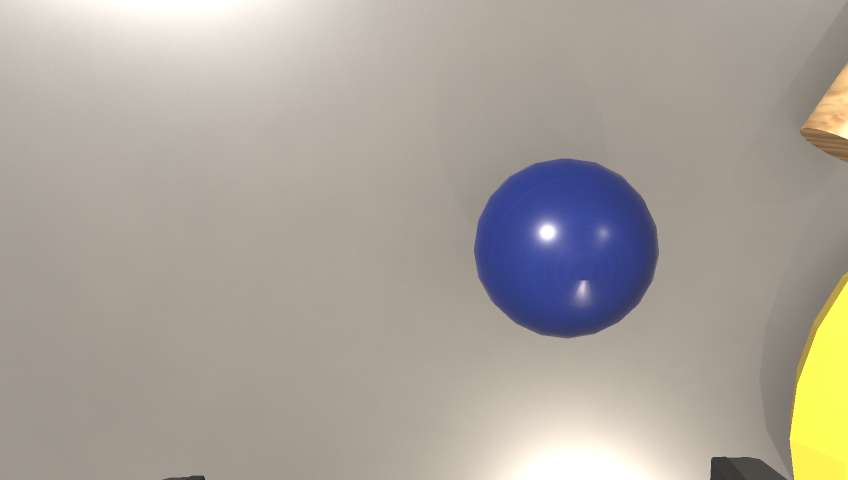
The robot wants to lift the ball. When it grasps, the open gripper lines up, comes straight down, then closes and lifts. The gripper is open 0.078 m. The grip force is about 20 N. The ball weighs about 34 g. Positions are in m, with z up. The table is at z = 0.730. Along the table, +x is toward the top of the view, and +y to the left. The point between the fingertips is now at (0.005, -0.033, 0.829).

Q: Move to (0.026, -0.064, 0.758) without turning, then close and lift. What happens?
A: It's held firmly, and lifts cleanly.
